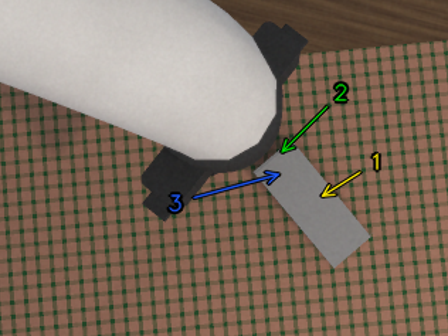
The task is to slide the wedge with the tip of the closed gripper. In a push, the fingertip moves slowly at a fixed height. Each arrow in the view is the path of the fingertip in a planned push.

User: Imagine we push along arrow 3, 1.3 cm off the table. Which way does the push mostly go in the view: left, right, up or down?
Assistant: right

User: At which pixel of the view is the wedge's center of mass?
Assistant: (302, 192)

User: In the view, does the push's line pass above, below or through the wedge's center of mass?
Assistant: Above it

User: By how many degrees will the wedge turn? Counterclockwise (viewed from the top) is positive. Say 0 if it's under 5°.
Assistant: -23
